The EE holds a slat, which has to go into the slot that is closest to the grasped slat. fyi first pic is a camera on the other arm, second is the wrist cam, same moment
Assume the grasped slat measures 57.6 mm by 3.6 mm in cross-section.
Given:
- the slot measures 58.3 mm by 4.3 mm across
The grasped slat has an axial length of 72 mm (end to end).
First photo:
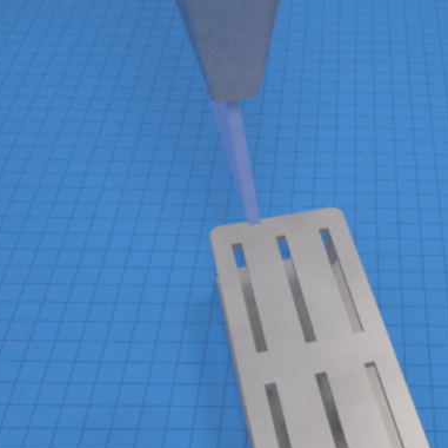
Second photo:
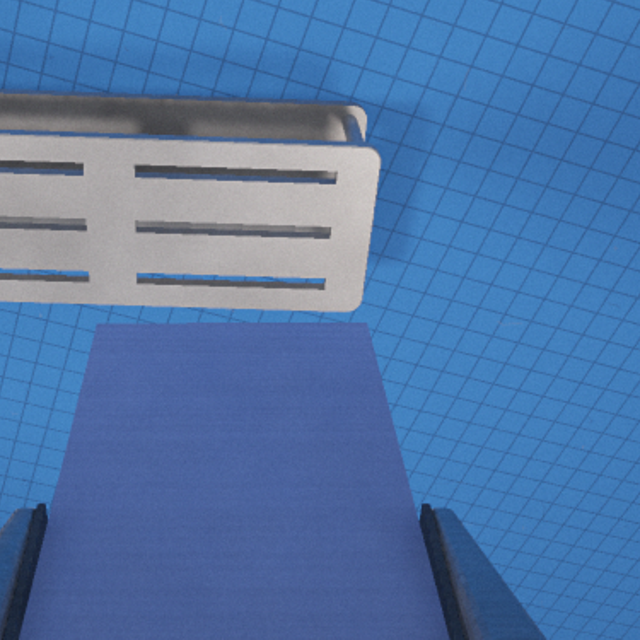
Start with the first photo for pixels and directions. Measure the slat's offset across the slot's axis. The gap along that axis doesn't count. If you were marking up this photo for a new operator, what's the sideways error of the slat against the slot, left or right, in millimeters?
Right, 0.8 mm

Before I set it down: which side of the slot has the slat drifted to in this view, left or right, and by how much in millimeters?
Right, 0.8 millimeters

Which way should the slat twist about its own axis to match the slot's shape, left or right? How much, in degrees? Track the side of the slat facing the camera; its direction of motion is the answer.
left, 2°

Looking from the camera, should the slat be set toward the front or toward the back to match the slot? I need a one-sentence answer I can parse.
It should be set toward the back.

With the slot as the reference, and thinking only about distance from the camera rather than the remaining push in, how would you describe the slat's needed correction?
Further from the camera

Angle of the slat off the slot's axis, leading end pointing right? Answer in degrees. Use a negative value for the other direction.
3

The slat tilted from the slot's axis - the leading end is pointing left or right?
right
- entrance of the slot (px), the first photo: [248, 294]
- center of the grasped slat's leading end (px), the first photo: [236, 167]
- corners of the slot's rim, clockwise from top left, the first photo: [231, 244], [241, 242], [268, 350], [256, 353]
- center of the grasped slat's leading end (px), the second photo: [232, 329]
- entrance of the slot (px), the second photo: [235, 174]
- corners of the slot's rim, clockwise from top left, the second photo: [134, 164], [337, 171], [336, 184], [134, 177]
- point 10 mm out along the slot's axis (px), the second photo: [236, 192]
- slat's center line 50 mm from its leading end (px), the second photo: [233, 520]
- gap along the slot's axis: 6.73 cm
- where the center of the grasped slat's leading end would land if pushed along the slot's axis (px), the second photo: [232, 176]
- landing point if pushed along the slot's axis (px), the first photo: [250, 296]
